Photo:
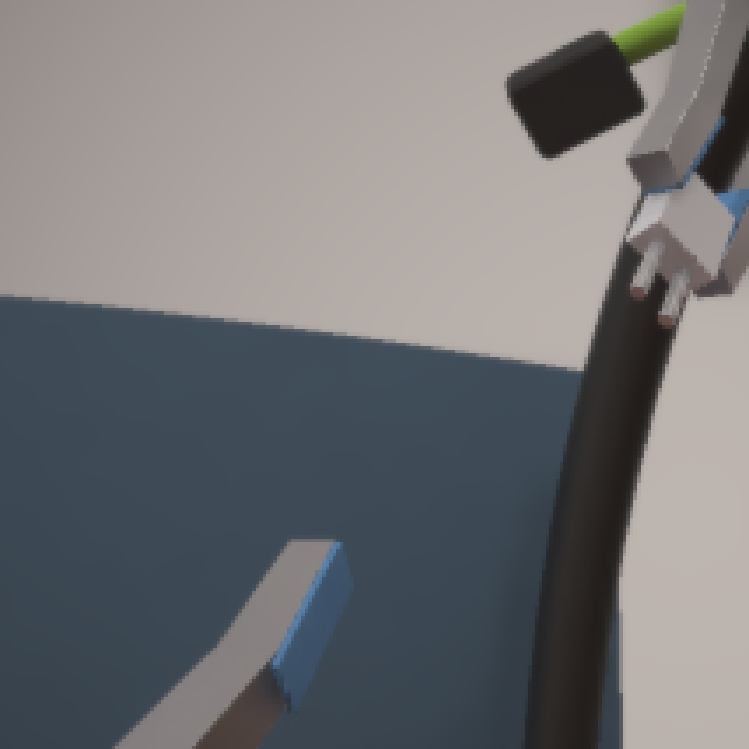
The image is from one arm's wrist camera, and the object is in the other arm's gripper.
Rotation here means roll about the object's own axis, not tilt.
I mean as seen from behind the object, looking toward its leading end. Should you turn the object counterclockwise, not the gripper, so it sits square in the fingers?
Yes
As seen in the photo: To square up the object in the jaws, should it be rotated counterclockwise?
No
